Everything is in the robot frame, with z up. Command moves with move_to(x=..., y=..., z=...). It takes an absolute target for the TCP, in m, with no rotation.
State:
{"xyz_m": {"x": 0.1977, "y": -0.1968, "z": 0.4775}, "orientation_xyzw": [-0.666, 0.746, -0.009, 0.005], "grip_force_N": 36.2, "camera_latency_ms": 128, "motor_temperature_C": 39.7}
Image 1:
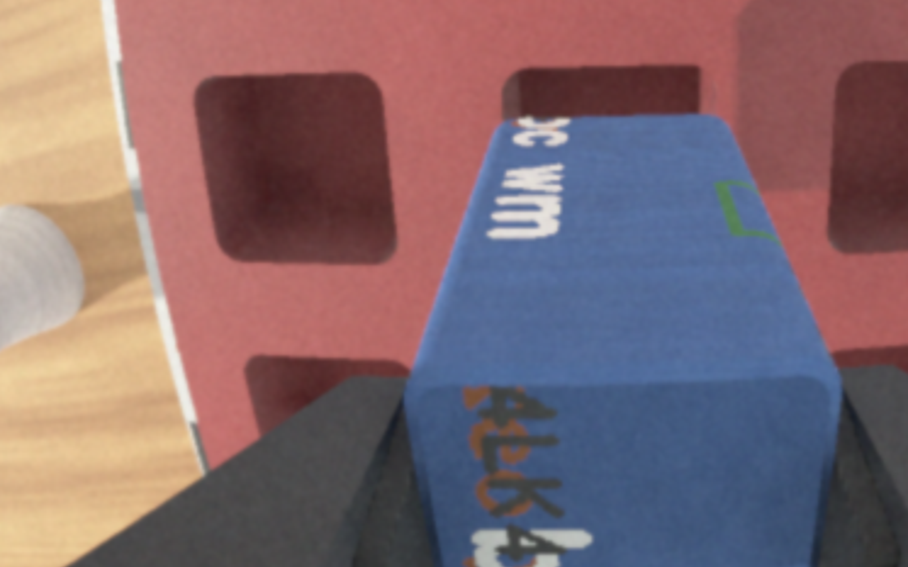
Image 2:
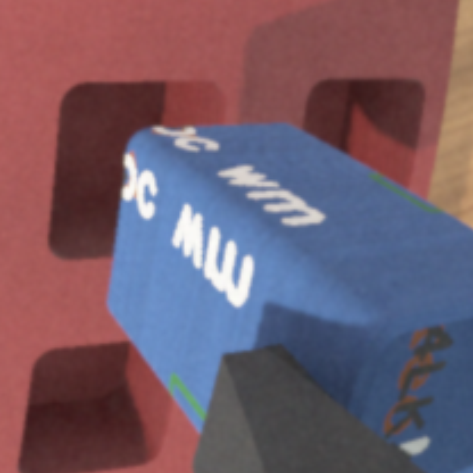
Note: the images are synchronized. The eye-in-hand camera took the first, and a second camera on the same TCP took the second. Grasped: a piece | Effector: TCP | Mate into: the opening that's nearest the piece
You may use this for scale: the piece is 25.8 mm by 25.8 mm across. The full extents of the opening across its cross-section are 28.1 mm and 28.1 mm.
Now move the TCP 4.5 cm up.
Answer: move_to(x=0.1977, y=-0.1968, z=0.5225)
